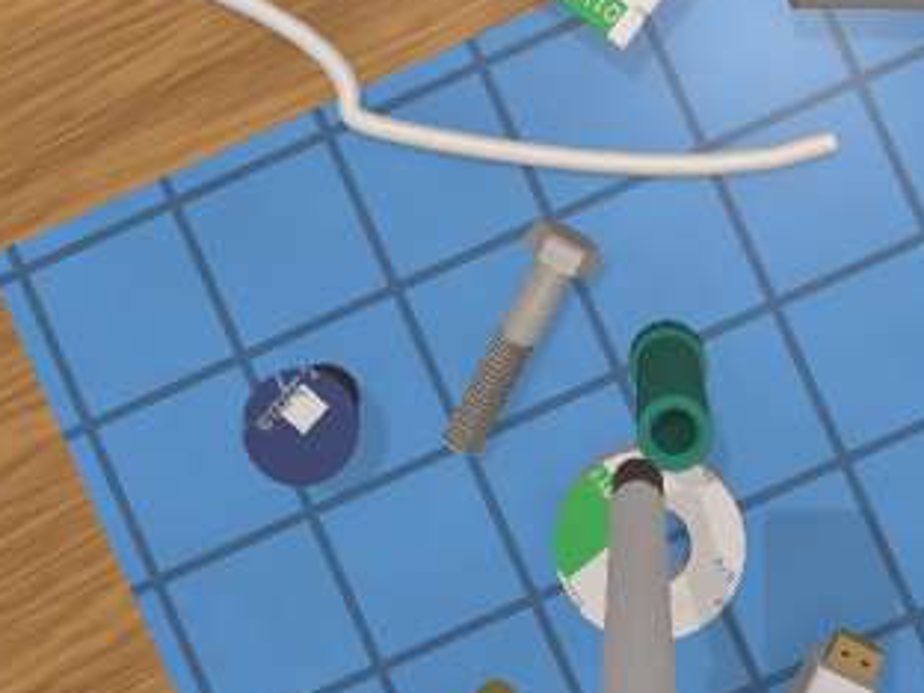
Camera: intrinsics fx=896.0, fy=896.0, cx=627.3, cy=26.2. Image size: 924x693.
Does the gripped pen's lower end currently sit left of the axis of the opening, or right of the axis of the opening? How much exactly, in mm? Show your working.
Leading end at (637, 480), opening at (674, 434)
Gap along the axis ≈ 27.7 mm
Pushed straight in, it lands at (637, 422)
Its miss has a component of 36.3 px left
Scale that way ≈ 4.23 px/mm
Offset = 36.3 / 4.23 = 8.6 mm
Answer: left, 8.6 mm

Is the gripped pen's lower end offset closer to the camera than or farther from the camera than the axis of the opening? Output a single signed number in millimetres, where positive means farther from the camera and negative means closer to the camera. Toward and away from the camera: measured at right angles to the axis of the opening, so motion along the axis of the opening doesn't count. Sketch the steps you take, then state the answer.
Leading end at (637, 480), opening at (674, 434)
Gap along the axis ≈ 27.7 mm
Pushed straight in, it lands at (637, 422)
Its miss has a component of 13.8 px closer to the camera
Scale that way ≈ 4.24 px/mm
Offset = 13.8 / 4.24 = 3.3 mm
Answer: -3.3
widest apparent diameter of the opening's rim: 47 px
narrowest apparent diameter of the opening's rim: 46 px
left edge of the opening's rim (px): (651, 435)
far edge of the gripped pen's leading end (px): (638, 501)
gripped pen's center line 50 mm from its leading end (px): (638, 646)
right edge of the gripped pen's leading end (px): (658, 479)
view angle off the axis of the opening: 24°
